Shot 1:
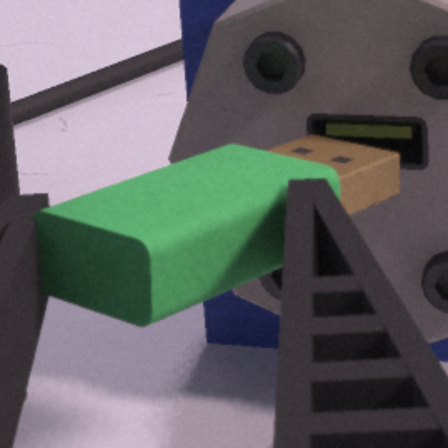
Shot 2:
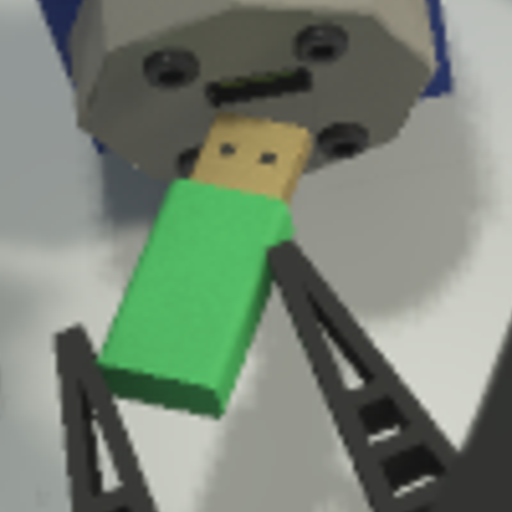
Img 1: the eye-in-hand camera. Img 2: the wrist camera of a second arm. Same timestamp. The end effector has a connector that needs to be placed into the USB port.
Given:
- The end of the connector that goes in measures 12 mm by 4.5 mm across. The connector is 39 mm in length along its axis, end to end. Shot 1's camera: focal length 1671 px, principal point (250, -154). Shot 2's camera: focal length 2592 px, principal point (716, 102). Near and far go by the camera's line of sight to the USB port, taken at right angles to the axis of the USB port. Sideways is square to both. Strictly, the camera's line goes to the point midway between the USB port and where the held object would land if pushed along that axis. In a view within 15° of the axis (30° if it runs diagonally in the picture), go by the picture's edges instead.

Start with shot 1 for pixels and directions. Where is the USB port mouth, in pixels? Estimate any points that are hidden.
(367, 141)
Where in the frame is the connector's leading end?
(355, 163)
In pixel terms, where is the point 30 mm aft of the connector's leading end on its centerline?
(161, 239)
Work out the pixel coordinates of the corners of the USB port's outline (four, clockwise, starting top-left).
(311, 118), (421, 122), (423, 164), (314, 159)
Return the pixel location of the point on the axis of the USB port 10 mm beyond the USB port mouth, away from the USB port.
(347, 177)
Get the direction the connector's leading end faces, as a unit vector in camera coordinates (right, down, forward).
[0.65, -0.09, 0.75]
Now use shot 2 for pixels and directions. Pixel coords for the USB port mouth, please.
(259, 86)
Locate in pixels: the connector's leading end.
(265, 128)
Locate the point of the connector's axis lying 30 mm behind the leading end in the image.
(185, 326)
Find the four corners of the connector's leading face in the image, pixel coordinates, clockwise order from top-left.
(217, 109), (308, 127), (312, 147), (222, 129)
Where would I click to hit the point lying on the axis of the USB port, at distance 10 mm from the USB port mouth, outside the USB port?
(268, 154)
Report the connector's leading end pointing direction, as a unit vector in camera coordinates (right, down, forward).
[0.22, -0.79, 0.58]
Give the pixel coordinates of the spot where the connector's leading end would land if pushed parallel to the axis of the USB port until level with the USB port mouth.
(259, 86)
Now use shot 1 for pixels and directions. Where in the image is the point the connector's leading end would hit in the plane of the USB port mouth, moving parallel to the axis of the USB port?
(367, 141)
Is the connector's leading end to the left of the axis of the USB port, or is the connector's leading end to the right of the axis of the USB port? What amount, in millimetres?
0 mm
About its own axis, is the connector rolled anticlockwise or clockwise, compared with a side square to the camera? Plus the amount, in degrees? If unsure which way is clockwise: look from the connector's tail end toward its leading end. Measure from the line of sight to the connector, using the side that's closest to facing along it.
Clockwise, 27°
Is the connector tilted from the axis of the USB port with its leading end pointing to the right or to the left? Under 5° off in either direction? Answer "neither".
Right
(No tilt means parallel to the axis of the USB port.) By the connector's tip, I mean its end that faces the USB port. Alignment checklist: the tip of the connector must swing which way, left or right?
left
